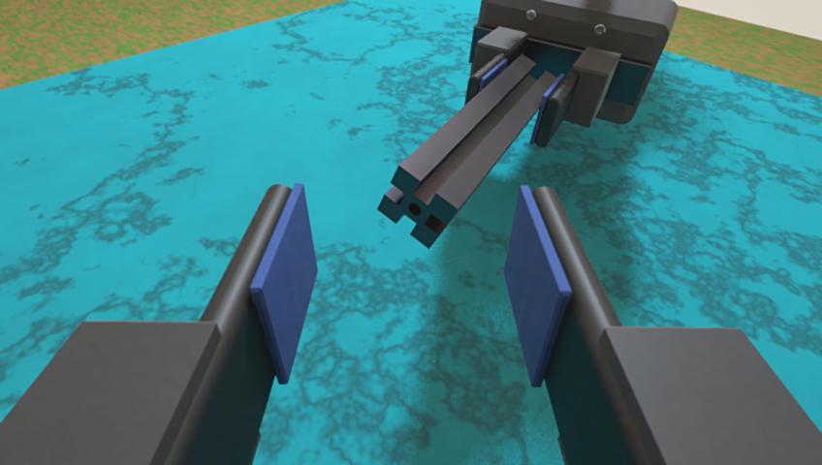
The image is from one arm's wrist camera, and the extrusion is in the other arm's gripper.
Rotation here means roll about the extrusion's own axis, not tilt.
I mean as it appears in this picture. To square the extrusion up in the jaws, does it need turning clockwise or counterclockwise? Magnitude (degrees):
Counterclockwise, 20.1 degrees
